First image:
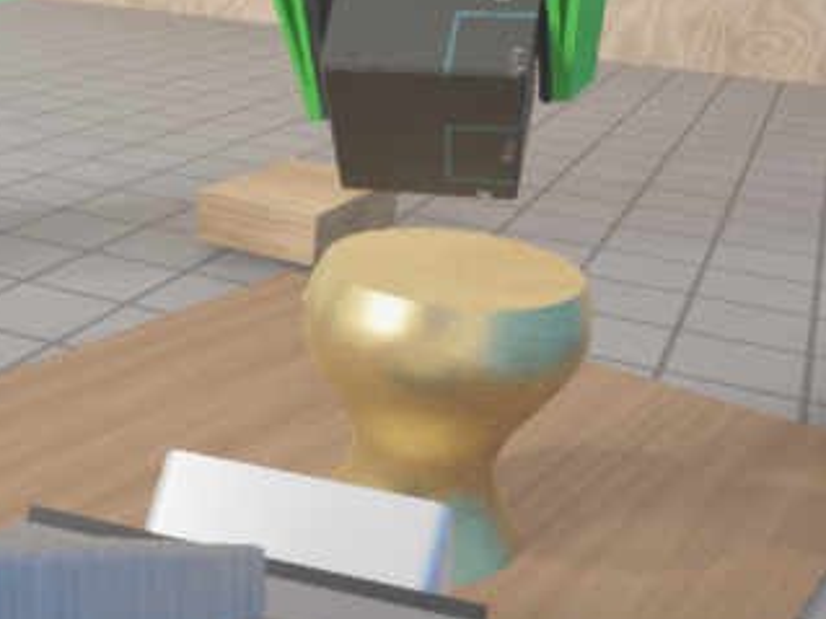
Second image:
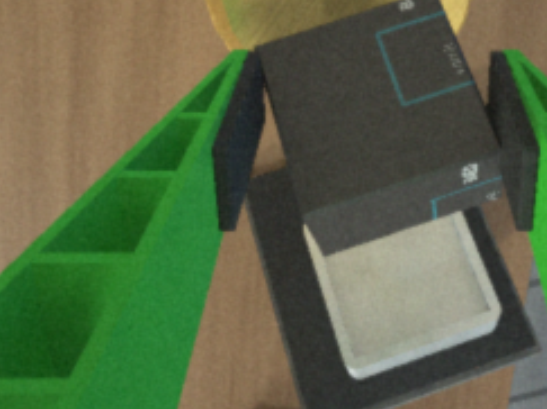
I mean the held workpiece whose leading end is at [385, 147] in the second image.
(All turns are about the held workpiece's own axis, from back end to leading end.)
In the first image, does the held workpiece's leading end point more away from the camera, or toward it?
Toward

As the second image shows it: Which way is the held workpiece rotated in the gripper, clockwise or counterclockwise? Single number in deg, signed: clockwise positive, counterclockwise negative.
-18
